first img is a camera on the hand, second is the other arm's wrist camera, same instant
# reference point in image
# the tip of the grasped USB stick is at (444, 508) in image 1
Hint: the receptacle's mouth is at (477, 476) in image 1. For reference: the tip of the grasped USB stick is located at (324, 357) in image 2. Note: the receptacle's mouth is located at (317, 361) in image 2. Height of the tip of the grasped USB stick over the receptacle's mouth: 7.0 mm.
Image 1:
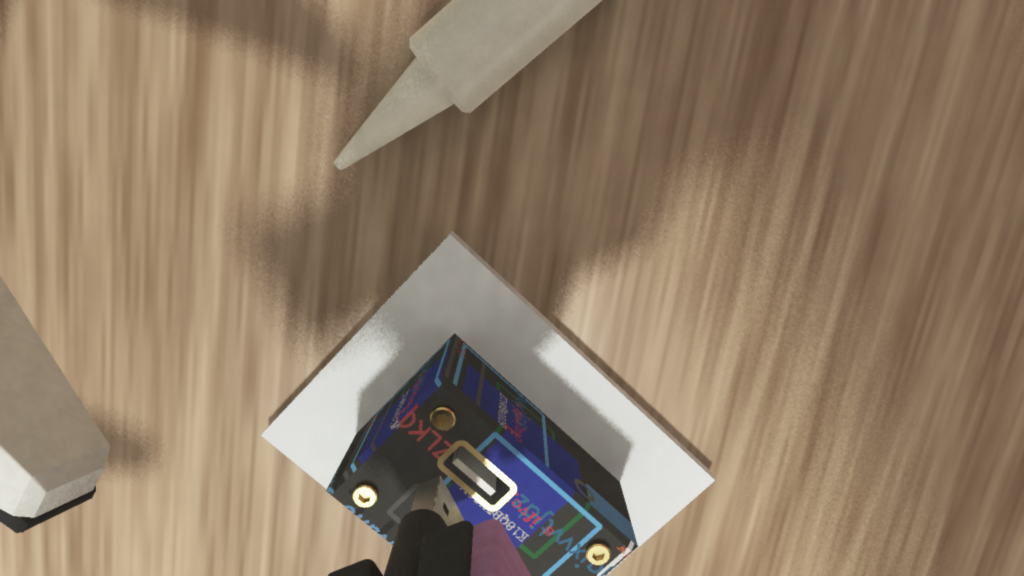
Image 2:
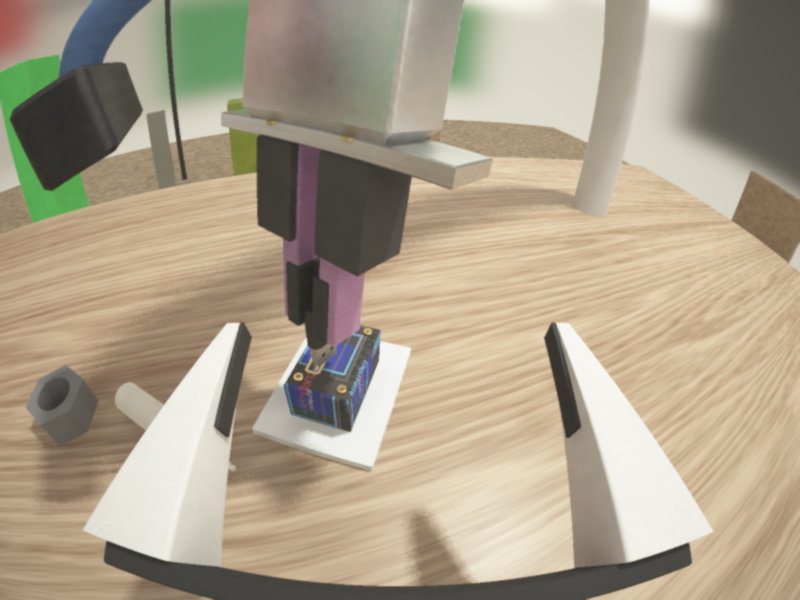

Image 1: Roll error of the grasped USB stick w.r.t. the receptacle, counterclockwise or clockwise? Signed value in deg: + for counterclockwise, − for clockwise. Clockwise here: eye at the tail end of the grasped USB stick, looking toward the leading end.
-22
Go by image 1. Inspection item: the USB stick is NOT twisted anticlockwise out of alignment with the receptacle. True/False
True
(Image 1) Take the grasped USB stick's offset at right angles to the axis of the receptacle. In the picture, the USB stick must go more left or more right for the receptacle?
More right
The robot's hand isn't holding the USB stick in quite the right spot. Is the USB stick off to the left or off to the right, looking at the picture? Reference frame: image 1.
It's off to the left.
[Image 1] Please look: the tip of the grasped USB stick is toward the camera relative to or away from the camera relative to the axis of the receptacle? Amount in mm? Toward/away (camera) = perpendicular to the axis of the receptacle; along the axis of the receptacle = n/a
away, 3 mm
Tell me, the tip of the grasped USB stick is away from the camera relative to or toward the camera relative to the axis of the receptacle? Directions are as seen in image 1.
away
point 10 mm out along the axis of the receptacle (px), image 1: (473, 506)
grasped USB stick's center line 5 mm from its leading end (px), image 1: (441, 524)
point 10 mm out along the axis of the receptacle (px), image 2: (315, 347)
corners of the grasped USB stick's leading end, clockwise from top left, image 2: (312, 362), (330, 348), (337, 352), (319, 367)
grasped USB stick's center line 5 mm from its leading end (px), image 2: (324, 350)
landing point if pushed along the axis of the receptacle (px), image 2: (325, 367)
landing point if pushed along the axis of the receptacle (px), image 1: (448, 487)
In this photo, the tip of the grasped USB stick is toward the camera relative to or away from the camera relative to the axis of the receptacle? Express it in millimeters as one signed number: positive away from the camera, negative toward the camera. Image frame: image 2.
-4
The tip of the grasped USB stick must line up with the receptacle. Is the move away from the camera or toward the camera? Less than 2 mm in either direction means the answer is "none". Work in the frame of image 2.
away
